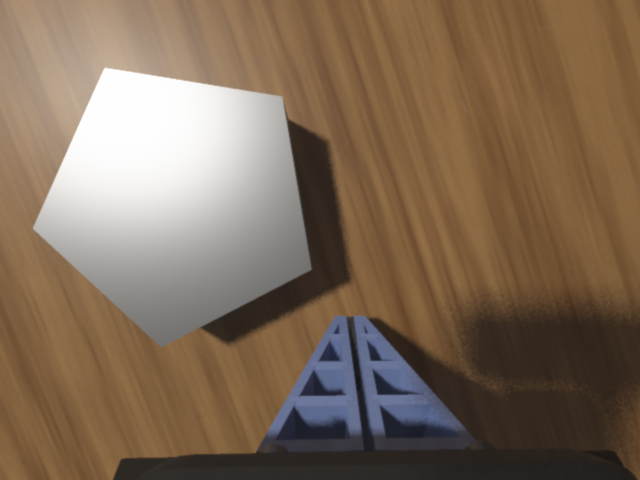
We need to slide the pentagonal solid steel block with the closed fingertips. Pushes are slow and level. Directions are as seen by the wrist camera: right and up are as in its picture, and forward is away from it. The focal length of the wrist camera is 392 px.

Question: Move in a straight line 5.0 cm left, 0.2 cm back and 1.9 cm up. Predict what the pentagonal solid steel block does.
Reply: It slides, and turns clockwise by about 30° (seen from above).

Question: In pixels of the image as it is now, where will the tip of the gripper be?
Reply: [175, 259]

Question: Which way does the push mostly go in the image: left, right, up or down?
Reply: left

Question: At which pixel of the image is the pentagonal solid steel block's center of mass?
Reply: [193, 204]

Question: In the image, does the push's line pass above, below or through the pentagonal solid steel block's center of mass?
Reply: Below it

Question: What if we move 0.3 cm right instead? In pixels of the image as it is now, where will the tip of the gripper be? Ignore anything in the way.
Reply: [361, 323]

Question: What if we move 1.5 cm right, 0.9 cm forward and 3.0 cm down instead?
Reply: [393, 413]
